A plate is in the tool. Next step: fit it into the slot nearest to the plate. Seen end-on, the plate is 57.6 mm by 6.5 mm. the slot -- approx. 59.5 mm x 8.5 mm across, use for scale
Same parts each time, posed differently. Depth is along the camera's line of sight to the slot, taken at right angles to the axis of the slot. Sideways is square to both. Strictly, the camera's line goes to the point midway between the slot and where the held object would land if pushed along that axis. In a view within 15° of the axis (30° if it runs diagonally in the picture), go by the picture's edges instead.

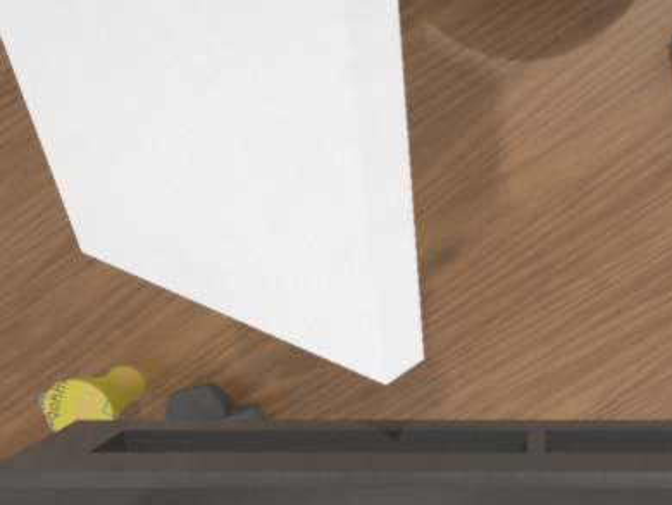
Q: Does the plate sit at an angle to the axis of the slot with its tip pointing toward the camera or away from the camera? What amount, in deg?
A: away, 17.8°

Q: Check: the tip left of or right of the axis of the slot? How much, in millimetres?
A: left, 7.8 mm

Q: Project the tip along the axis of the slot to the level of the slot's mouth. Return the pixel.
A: (257, 441)

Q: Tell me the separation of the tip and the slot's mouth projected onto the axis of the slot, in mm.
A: 19.8 mm

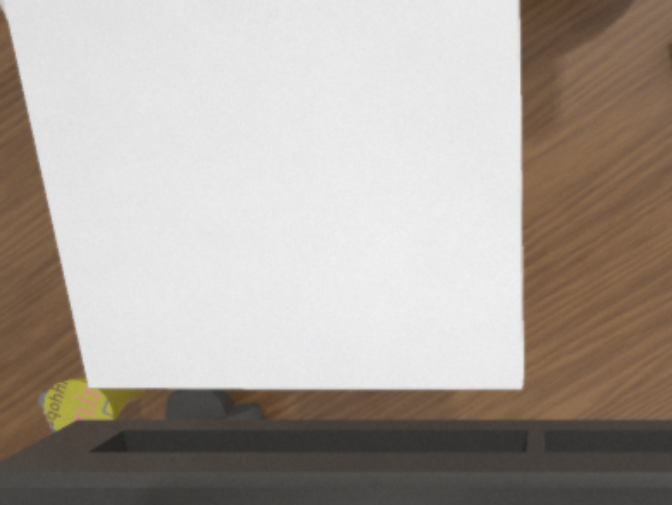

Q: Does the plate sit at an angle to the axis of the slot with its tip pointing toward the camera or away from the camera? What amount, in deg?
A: 0.0°

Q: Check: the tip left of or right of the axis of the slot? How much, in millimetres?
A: right, 0.5 mm

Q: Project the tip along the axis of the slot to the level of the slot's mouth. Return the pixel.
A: (320, 440)

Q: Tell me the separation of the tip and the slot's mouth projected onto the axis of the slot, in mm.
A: 8.6 mm

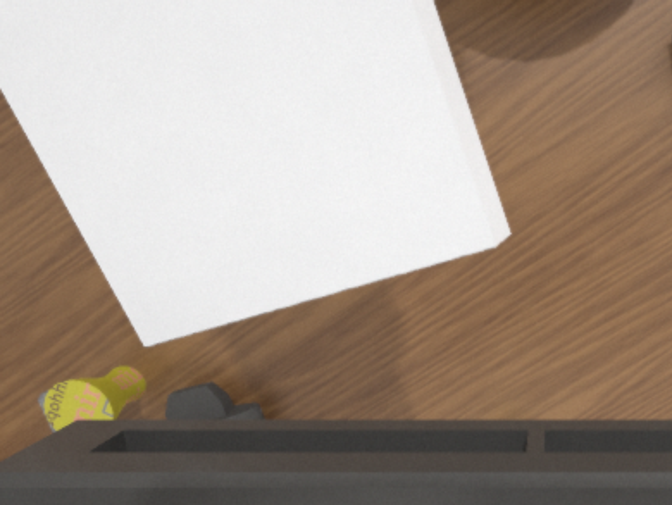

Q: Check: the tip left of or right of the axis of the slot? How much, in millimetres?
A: right, 2.1 mm

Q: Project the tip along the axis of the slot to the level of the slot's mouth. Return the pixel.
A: (330, 429)

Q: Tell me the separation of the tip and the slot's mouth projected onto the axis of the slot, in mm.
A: 19.8 mm
